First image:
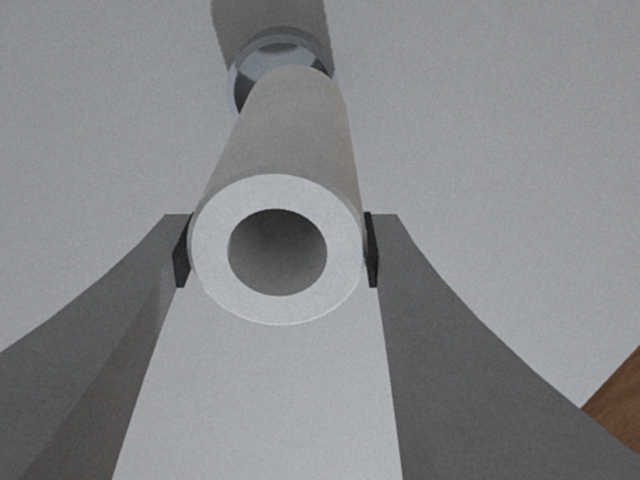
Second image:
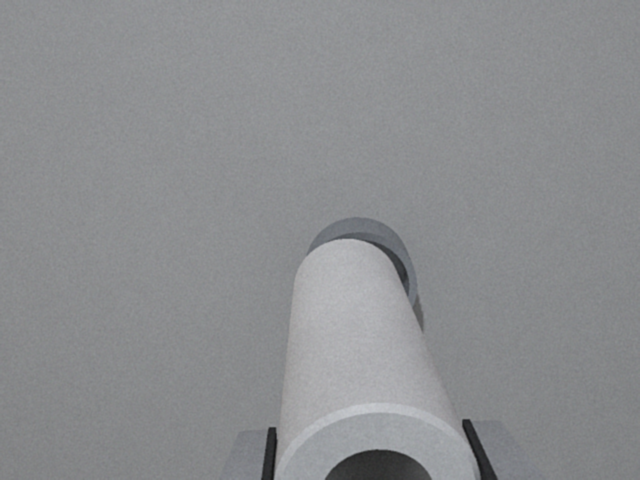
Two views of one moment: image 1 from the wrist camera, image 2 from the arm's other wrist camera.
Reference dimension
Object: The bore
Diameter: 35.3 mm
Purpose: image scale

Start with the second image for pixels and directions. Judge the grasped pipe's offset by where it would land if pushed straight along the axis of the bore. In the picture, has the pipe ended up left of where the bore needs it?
Yes

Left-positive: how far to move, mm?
-4.4 mm

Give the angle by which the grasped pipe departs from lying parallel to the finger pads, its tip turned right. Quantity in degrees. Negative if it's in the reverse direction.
0

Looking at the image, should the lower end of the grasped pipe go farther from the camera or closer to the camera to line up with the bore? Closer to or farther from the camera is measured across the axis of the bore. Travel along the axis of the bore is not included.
farther

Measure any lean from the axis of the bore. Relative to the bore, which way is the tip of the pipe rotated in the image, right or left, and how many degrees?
Left, 2 degrees

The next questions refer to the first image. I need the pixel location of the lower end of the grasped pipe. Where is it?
(296, 117)

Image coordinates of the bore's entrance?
(282, 94)

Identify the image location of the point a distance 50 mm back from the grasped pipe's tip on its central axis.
(288, 169)

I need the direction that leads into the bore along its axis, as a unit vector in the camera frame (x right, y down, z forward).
[-0.03, -0.47, 0.88]

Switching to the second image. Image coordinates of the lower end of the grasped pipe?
(346, 289)

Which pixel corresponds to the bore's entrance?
(359, 287)

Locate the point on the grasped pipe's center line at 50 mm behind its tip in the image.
(357, 364)

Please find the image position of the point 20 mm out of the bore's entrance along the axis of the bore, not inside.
(362, 310)

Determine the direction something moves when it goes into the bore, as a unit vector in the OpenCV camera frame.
[0.03, -0.28, 0.96]

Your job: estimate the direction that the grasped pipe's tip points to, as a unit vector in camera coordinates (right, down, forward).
[-0.01, -0.28, 0.96]

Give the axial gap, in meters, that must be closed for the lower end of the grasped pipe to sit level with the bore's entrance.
0.0136 m

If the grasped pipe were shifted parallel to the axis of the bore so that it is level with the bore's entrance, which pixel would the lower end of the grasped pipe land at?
(345, 275)

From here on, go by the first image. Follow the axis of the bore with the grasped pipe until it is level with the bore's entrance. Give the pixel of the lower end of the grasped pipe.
(296, 106)

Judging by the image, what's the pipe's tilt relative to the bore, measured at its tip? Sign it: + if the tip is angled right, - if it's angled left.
2°

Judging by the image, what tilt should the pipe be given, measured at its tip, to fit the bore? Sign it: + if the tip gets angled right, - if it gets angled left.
-2°
